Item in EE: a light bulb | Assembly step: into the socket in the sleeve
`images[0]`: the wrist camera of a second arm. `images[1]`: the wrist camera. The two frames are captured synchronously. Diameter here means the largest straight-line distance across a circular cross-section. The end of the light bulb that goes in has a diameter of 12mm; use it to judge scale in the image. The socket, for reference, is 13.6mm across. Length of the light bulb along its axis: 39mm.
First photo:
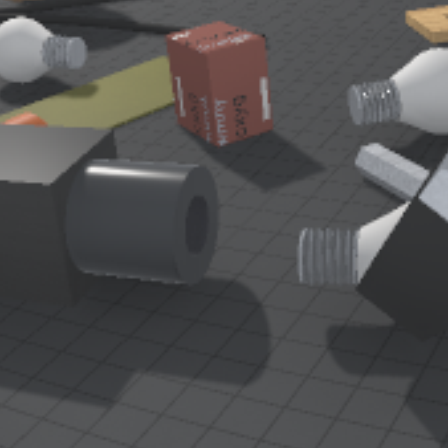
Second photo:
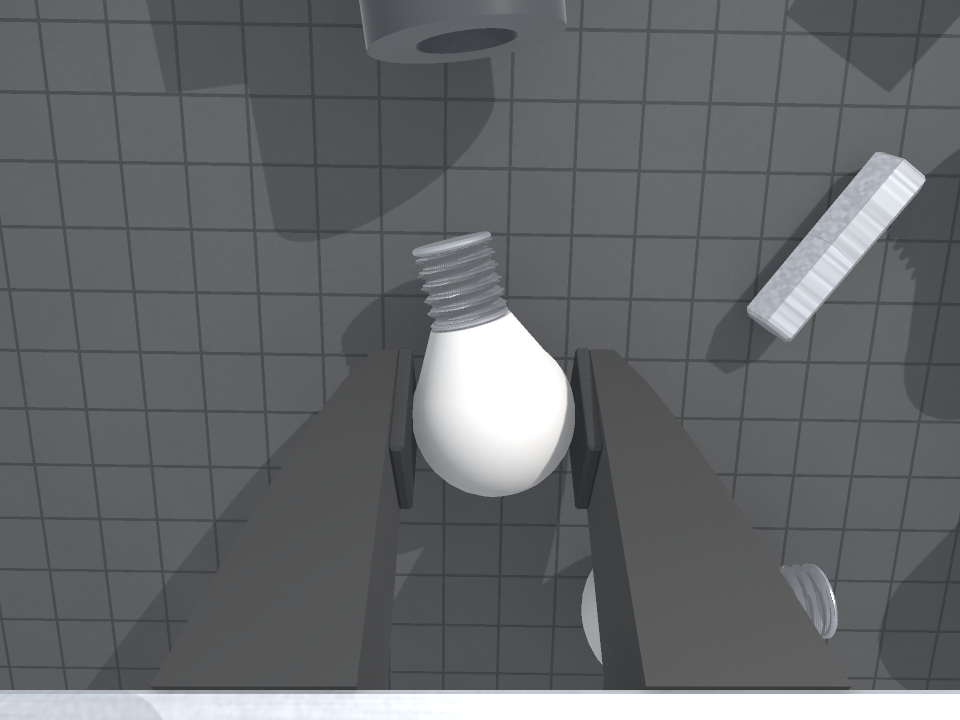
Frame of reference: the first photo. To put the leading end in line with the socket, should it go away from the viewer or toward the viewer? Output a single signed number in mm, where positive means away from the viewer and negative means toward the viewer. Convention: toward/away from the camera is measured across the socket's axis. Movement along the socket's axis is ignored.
+3.5

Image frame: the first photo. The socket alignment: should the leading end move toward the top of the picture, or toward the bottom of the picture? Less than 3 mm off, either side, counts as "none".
up

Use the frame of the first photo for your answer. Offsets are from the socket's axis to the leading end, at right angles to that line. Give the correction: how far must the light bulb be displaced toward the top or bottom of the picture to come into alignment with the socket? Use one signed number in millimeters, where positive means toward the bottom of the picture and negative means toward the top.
-4.7 mm

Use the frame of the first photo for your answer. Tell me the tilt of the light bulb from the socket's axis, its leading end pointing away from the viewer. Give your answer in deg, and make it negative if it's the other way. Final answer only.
-6

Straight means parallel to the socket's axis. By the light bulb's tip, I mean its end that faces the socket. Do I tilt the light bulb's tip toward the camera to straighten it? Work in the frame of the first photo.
No.

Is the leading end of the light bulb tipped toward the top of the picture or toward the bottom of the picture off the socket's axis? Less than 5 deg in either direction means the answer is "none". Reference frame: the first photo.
none
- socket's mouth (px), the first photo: (197, 224)
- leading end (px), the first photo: (302, 256)
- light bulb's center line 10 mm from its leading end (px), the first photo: (351, 257)
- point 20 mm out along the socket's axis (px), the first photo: (284, 231)
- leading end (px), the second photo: (450, 240)
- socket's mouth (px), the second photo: (466, 41)
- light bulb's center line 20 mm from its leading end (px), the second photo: (483, 372)
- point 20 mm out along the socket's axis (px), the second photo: (484, 197)
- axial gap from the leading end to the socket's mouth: 25.4 mm
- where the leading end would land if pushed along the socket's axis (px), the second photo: (426, 50)
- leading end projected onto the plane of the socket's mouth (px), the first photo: (189, 246)
